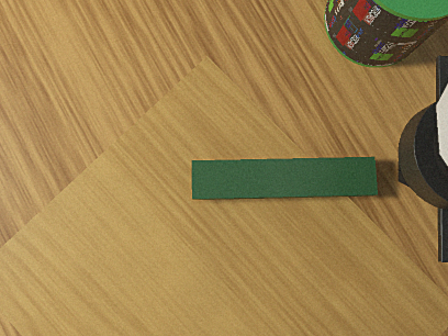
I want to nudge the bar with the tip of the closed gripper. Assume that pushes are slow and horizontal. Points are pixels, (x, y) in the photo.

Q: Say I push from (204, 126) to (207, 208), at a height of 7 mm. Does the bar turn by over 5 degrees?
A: Yes.
